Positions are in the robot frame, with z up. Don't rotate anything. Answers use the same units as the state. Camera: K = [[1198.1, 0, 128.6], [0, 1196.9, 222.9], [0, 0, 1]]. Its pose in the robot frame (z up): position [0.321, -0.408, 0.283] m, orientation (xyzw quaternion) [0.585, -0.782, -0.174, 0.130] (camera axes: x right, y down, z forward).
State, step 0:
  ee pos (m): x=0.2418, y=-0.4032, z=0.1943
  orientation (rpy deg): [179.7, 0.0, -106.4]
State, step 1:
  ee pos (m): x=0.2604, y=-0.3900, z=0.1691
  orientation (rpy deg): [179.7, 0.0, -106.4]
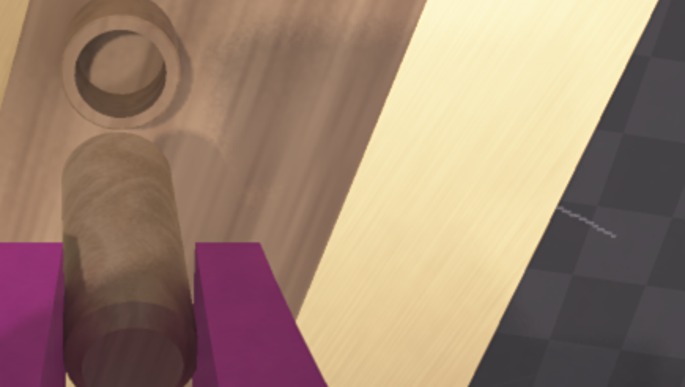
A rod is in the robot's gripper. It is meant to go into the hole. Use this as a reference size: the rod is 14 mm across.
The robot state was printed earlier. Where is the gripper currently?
x=0.2604, y=-0.3900, z=0.1691
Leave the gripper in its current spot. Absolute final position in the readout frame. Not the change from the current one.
x=0.2604, y=-0.3900, z=0.1691
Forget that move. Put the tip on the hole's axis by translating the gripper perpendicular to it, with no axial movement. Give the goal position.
x=0.2613, y=-0.3906, z=0.1691
